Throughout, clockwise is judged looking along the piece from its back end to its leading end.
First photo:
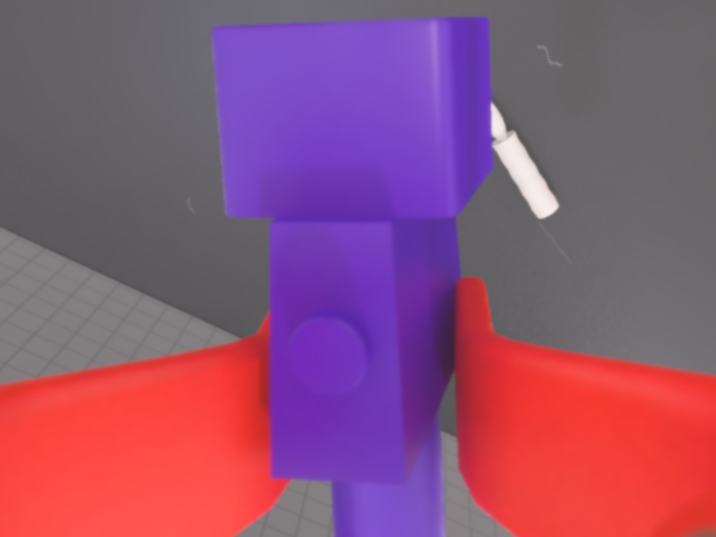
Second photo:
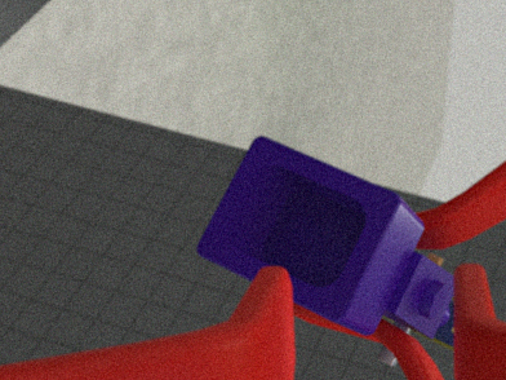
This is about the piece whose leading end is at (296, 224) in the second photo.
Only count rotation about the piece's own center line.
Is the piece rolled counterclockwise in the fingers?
yes
